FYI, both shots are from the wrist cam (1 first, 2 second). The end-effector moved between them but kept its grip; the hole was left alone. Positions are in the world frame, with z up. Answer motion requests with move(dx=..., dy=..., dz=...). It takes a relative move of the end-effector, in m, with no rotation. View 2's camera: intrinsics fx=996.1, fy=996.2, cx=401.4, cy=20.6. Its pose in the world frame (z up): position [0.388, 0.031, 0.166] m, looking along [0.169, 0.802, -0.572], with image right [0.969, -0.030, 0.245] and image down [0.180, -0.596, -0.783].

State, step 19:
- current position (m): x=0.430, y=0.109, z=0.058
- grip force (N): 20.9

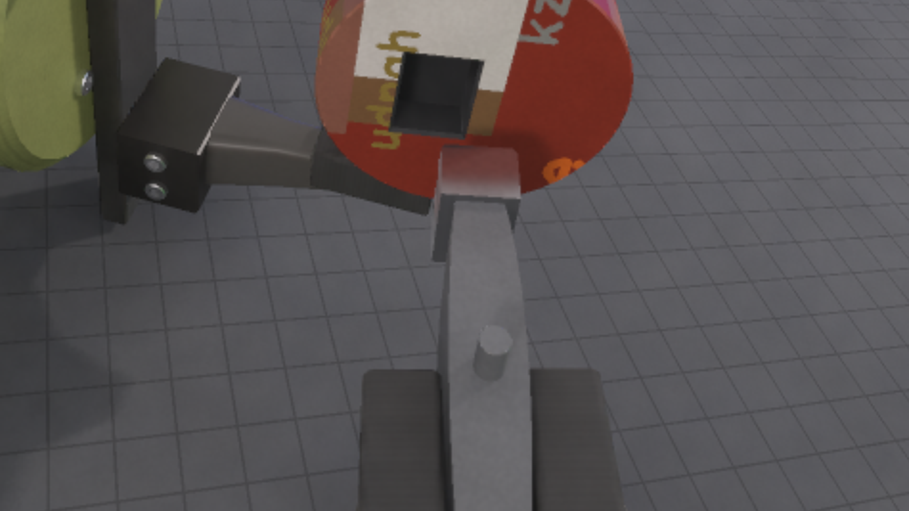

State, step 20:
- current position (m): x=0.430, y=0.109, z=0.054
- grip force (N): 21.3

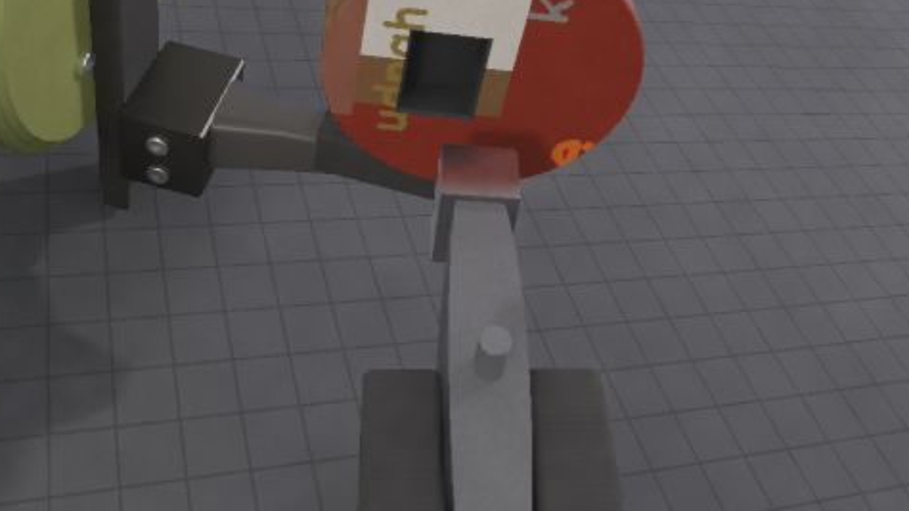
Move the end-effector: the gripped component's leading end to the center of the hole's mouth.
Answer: move(dx=-0.007, dy=0.013, dz=0.009)
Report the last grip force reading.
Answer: 21.3 N
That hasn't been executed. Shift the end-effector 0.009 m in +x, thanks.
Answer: move(dx=0.009, dy=0.000, dz=0.000)
